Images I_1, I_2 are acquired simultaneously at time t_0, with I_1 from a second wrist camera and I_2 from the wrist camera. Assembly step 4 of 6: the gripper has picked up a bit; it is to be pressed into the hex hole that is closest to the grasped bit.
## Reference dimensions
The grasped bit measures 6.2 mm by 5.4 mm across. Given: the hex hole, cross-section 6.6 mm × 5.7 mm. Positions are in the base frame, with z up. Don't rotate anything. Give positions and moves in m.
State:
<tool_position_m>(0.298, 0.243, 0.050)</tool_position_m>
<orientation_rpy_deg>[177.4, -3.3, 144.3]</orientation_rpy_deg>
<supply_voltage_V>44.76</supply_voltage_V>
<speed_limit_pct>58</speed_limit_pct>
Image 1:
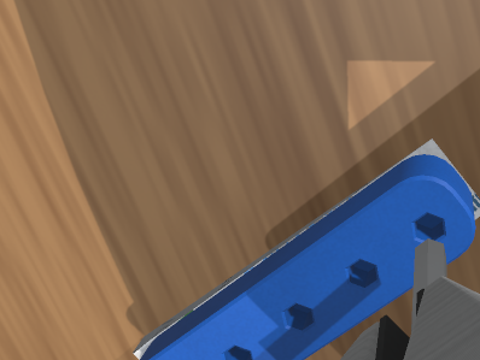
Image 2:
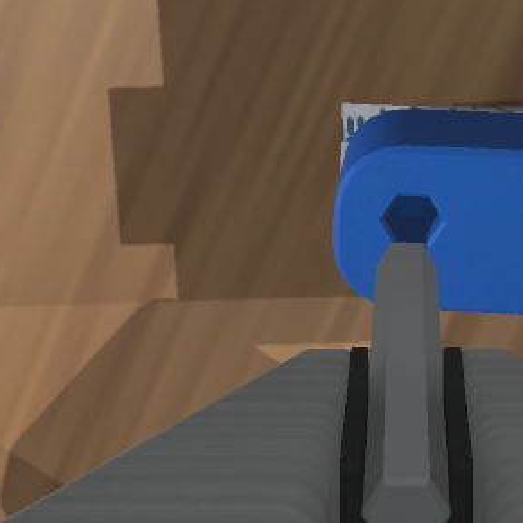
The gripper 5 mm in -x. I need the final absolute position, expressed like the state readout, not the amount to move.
(0.293, 0.243, 0.050)
